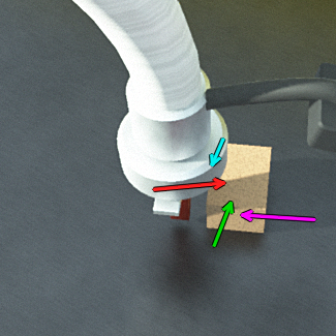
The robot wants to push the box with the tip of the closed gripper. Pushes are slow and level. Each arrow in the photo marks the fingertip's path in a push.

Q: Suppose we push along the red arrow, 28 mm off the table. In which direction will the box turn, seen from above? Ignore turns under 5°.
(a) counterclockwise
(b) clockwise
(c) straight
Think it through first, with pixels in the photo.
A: The push goes from (154, 189) to (223, 183).
In the photo, it goes mostly right.
The center of mass is at (239, 187). Projected to the push's height, it's at (239, 181).
The push's line passes through the center of mass.
Pushing right, through the center of mass, slides it with almost no turn.
Answer: c
